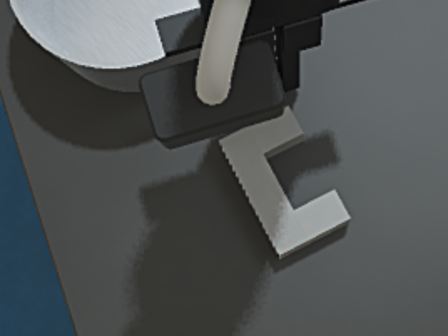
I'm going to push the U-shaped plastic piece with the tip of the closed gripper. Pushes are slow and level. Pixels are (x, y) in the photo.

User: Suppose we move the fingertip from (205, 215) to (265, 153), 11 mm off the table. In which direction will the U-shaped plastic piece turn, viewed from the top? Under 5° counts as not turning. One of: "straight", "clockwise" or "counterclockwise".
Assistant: clockwise
